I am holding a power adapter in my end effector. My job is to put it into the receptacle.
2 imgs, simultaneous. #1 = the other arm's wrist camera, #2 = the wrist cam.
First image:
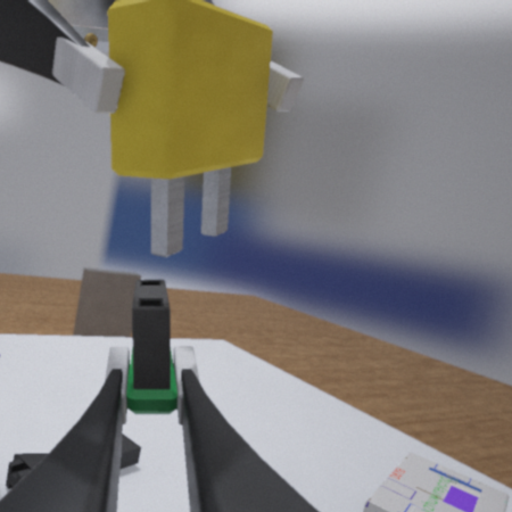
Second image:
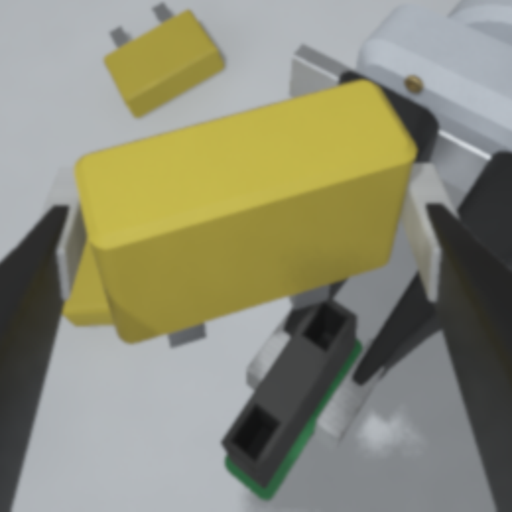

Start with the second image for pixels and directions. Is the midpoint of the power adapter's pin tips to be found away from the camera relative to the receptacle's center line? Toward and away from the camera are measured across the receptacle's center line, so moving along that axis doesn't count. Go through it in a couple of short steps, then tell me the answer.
The second image: tip at (246, 314), receptacle at (291, 377)
The first image: tip at (192, 242), receptacle at (150, 291)
Let g be the gap along the axis, d the offset away from the second image's camera, and s the offset to the right in the second image
s ≈ -5.3 mm
In the second image it looks 10.7 mm out along the axis: 0.24 g + 0.97 d + 0.07 s = 10.7
In the first image it looks 11.4 mm out along the axis: 0.98 g - 0.14 d - 0.16 s = 11.4
Solving: g = 12.0 mm, d = 8.5 mm
Answer: Yes
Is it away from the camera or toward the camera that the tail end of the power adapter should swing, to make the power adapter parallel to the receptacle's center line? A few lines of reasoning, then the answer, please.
If it were straight, the power adapter would be seen about 18° from end-on
It's seen about 25° from end-on
Its tail end leans 25 - 18 = 7° away from the camera, so its tip points toward the camera
Answer: Toward
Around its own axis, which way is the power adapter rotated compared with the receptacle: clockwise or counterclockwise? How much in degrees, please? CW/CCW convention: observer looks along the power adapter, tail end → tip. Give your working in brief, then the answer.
Across its tip, its midline runs from (167, 339) to (323, 290)
Matched to the receptacle, that would run from (195, 380) to (292, 255)
So it's rolled about 35° clockwise
Answer: Clockwise, 35°
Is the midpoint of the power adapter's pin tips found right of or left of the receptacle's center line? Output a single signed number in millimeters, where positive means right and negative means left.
-5.3
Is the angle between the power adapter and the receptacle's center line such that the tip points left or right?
Left
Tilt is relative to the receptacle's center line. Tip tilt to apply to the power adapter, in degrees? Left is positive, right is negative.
-6°
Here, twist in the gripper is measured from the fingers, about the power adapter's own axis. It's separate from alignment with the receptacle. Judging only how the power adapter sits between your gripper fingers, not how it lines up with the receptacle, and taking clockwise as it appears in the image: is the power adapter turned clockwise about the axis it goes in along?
No
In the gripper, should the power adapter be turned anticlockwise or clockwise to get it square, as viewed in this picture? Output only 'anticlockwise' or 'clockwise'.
clockwise
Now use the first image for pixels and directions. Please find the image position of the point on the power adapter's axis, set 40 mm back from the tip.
(199, 54)
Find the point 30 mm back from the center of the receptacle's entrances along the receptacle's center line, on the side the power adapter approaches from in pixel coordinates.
(149, 165)
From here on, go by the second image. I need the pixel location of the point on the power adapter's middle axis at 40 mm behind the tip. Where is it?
(244, 182)
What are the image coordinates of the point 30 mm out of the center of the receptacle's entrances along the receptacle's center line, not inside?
(283, 325)
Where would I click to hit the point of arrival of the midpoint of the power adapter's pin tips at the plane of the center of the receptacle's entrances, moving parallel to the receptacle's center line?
(252, 335)
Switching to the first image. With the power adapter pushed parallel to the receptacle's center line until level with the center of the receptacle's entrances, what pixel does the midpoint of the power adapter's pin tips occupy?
(192, 292)
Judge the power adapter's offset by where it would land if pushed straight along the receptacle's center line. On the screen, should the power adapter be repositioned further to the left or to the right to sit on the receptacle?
It should be repositioned further to the left.
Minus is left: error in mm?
10.0 mm
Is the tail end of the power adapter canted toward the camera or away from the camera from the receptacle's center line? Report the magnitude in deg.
Toward, 9°
